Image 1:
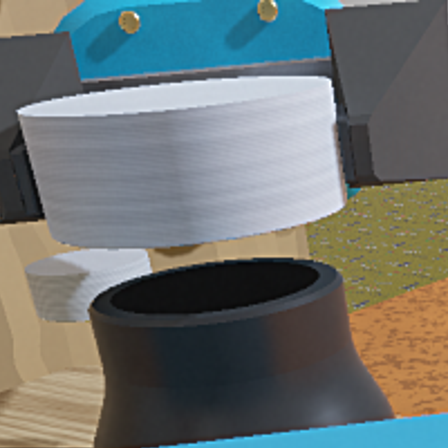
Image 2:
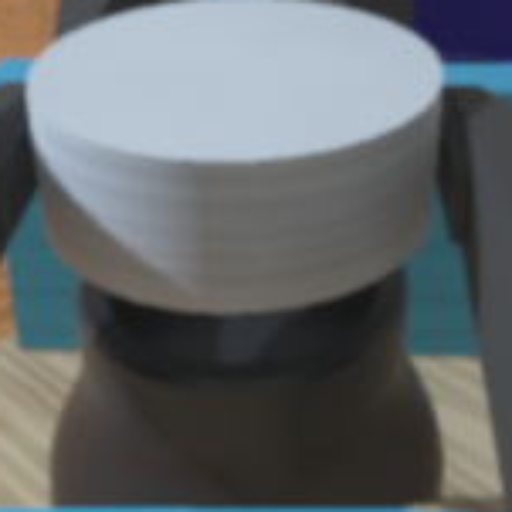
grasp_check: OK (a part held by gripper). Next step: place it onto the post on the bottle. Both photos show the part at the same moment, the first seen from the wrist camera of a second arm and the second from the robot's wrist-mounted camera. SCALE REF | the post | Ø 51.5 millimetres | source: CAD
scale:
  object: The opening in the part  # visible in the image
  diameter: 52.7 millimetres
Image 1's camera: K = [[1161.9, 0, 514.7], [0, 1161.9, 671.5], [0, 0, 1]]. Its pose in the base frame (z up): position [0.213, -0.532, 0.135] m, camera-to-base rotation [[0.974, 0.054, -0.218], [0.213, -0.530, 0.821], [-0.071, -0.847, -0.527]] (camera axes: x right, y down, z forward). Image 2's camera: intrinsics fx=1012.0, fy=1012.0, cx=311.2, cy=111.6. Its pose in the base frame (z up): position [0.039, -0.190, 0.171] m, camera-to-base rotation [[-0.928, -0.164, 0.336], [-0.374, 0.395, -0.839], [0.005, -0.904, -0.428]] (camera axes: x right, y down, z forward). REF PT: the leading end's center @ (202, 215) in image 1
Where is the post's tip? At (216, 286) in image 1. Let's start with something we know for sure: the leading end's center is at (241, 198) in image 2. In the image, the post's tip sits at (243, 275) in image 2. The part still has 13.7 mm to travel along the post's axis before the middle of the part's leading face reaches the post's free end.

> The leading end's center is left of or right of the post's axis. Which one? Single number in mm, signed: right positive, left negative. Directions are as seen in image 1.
0.0

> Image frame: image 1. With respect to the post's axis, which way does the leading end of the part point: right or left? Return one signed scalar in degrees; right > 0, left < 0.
0

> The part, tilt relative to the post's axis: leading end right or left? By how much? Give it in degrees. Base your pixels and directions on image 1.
0°
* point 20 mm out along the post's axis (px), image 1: (195, 181)
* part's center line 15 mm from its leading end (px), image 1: (185, 133)
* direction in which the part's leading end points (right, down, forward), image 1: [0.07, 0.85, 0.53]
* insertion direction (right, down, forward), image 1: [0.07, 0.85, 0.53]
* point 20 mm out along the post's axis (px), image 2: (240, 161)
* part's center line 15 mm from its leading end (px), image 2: (238, 107)
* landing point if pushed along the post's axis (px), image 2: (243, 274)
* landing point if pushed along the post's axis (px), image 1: (216, 286)
